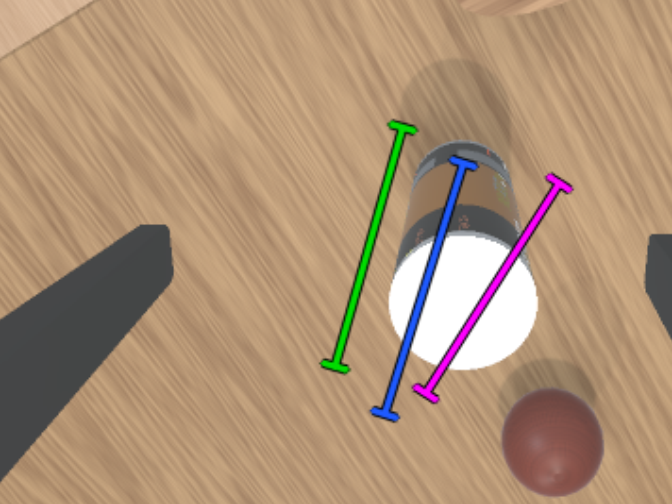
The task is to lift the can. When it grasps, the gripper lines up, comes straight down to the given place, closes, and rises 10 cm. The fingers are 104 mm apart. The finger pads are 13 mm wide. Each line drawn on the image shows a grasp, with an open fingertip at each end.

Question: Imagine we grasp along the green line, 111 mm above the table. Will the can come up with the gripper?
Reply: No.
